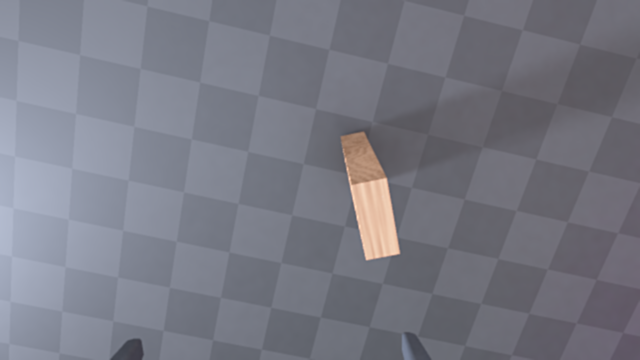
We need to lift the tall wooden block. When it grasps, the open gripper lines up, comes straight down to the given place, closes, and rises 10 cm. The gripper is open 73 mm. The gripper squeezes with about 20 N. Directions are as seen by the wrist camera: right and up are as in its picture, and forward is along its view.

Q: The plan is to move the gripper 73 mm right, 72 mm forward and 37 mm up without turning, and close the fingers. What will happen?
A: A finger hits the tall wooden block on the way in.
